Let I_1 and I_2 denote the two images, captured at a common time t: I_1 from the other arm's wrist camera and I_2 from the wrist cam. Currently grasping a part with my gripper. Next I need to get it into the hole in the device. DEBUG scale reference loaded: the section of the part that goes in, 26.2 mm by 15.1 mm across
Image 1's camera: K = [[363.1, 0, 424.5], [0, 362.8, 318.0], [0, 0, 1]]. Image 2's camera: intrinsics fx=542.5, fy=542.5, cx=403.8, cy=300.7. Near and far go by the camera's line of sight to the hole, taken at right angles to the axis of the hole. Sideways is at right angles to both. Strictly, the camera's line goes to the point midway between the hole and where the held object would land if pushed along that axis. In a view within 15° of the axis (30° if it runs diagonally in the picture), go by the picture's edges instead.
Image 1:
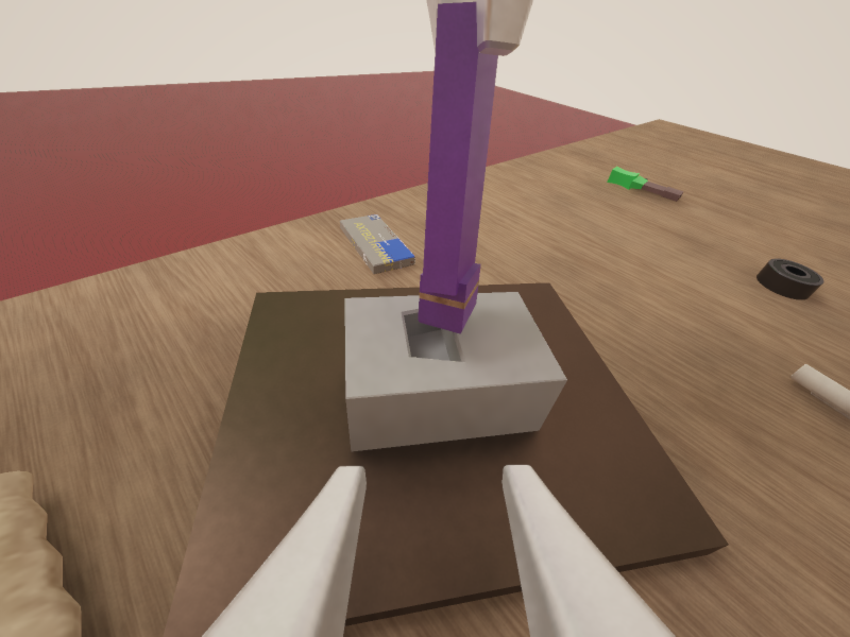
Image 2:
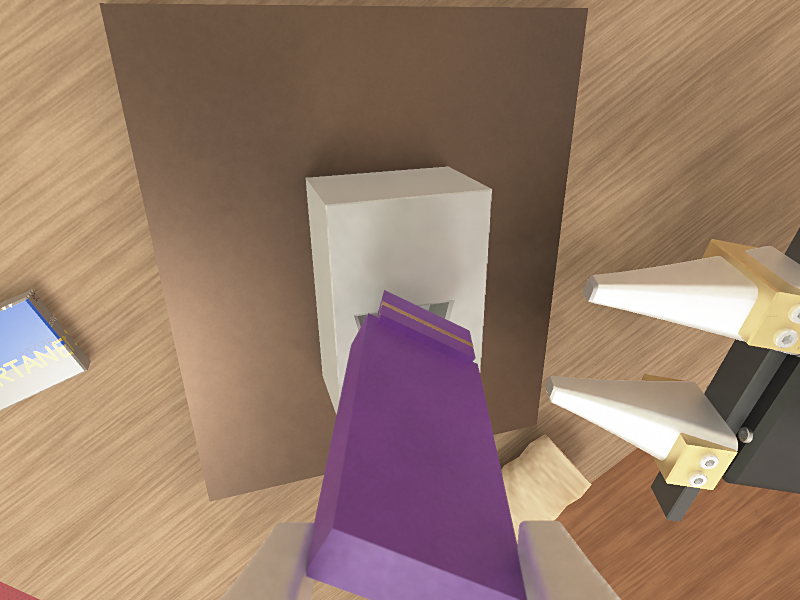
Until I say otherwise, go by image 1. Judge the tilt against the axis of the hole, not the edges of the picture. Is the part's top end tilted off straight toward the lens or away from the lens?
Away from the lens, 19 degrees.
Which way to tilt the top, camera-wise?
Toward the camera.
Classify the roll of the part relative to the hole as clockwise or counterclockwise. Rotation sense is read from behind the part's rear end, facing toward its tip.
clockwise
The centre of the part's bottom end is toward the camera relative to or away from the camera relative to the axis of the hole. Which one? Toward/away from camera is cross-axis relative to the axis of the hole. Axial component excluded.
away
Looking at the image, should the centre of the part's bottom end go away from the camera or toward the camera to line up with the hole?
toward
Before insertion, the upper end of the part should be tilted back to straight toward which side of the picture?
Right
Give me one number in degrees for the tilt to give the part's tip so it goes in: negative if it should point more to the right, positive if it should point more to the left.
+4°
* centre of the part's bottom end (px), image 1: [447, 315]
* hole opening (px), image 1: [430, 331]
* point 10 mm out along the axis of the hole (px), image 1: [433, 310]
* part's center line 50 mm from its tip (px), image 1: [461, 155]
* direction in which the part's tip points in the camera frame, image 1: [-0.06, 0.92, 0.40]
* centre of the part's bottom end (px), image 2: [414, 330]
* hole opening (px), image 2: [405, 335]
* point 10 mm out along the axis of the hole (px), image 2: [417, 352]
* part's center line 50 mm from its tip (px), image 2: [416, 450]
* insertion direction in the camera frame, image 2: [-0.31, -0.41, 0.86]
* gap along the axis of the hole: 7.3 mm
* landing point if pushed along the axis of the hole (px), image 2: [406, 319]
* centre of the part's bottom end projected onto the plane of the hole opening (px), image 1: [444, 331]
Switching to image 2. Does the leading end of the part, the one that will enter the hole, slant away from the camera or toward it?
away
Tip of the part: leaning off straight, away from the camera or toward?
Away
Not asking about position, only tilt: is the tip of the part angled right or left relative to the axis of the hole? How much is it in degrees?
right, 15 deg
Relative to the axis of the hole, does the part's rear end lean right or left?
left
